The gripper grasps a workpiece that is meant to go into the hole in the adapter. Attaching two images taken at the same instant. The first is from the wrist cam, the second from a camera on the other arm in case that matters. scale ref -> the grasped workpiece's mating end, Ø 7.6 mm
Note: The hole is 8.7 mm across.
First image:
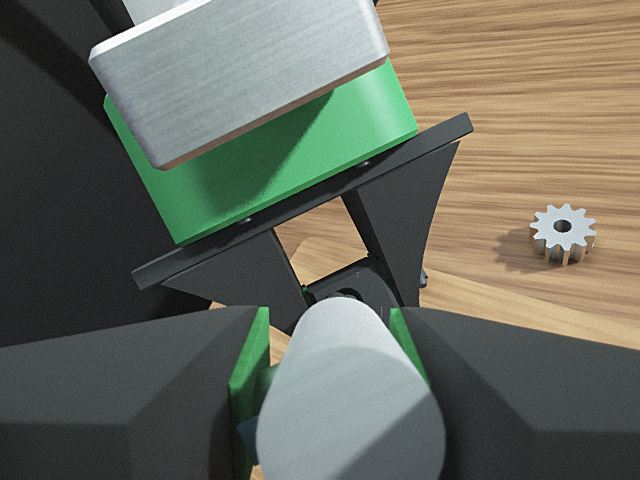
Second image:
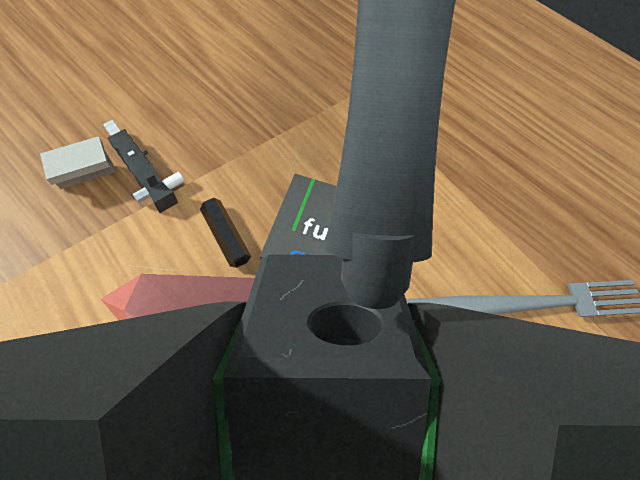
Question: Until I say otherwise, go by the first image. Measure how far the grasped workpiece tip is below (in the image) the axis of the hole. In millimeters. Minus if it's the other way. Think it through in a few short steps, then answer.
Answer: Tip at (335, 305), hole at (346, 304)
Gap along the axis ≈ 4.5 mm
Pushed straight in, it lands at (334, 303)
Its miss has a component of 0.4 px toward the top of the picture
Scale that way ≈ 3.59 px/mm
Offset = 0.4 / 3.59 = 0.1 mm
=> -0.1
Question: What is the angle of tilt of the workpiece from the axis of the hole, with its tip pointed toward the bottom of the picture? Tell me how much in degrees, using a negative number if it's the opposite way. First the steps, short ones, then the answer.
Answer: Tip at (335, 305)
50 mm back along its center line: (340, 349)
If it were straight, that would be at (355, 341)
The difference has a component of 7.3 px toward the bottom of the picture
At about 6.52 px/mm, that's 7.3 / 6.52 = 1.1 mm
Its back end leans asin(1.1 / 50) = 1° that way, so its tip points toward the top of the picture
=> -1
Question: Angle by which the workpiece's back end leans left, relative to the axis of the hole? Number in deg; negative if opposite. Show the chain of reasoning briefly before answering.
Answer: Tip at (335, 305)
50 mm back along its center line: (340, 349)
If it were straight, that would be at (355, 341)
The difference has a component of 15.2 px left
At about 6.45 px/mm, that's 15.2 / 6.45 = 2.4 mm
Its back end leans asin(2.4 / 50) = 3° that way, so its tip points right
=> 3
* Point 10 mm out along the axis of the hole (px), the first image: (350, 308)
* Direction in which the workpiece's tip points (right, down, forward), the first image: [0.02, 0.02, 1.00]
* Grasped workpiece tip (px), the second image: (373, 295)
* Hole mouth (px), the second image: (345, 321)
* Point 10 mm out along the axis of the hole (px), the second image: (347, 246)
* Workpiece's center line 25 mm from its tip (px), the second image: (400, 56)
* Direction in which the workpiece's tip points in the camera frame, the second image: [-0.05, 0.92, 0.40]
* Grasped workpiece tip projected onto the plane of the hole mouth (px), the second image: (371, 329)
